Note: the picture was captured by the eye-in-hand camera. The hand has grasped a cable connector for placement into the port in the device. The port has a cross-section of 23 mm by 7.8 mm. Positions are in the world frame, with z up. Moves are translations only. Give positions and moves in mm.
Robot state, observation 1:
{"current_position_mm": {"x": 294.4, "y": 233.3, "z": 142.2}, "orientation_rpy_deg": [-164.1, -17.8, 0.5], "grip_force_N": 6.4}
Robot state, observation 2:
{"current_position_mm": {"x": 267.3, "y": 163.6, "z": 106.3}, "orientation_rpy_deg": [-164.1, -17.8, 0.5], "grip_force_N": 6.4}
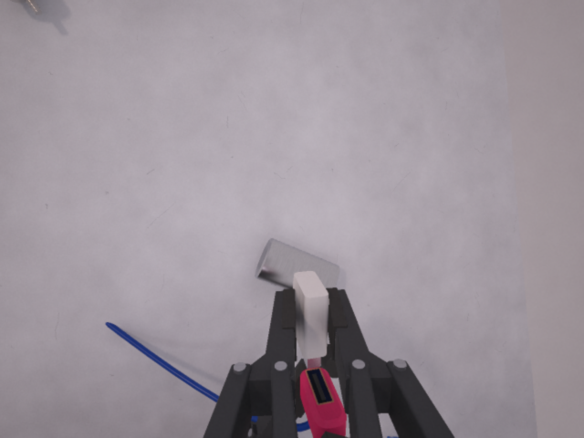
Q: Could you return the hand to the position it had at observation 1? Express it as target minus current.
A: {"x": 27.1, "y": 69.7, "z": 35.9}
